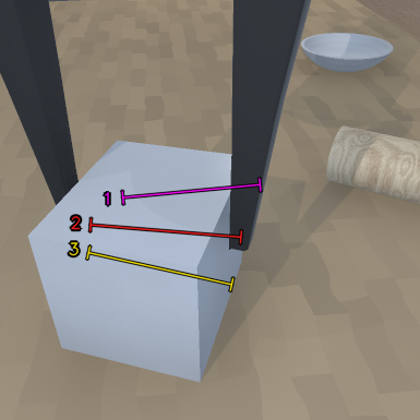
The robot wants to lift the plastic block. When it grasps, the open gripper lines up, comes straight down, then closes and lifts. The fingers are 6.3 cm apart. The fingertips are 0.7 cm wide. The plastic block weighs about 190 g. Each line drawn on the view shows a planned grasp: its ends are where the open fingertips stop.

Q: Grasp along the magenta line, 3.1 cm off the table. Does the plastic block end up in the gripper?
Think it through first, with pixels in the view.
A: Open fingertips: (122, 197) and (260, 184)
Way in: a finger hits the plastic block at (115, 153).
Answer: No.
